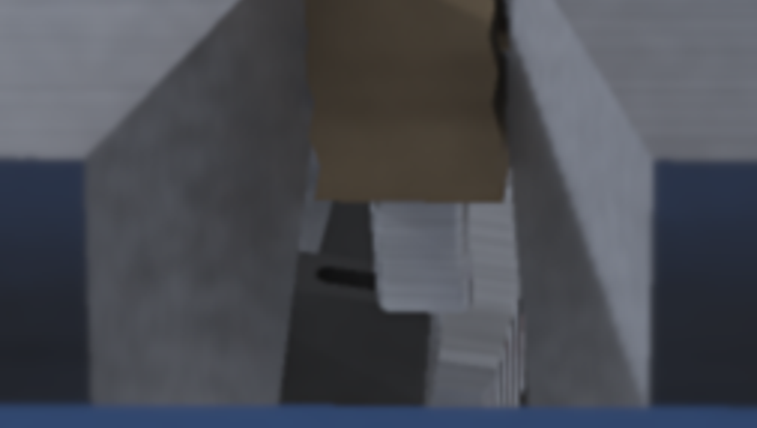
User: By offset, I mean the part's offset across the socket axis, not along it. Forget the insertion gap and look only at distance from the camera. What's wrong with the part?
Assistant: Too close to the camera.
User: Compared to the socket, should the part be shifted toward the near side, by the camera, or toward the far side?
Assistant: Toward the far side, 5.0 mm.
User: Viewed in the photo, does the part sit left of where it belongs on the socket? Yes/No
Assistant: No
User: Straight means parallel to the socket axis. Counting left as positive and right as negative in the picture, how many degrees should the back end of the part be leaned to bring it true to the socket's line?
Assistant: -10°
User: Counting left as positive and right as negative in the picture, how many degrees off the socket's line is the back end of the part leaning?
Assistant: 10°
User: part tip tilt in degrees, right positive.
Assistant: 10
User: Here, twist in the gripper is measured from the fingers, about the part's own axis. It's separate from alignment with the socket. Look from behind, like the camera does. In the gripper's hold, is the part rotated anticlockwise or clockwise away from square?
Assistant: It's rotated clockwise by 7 degrees.
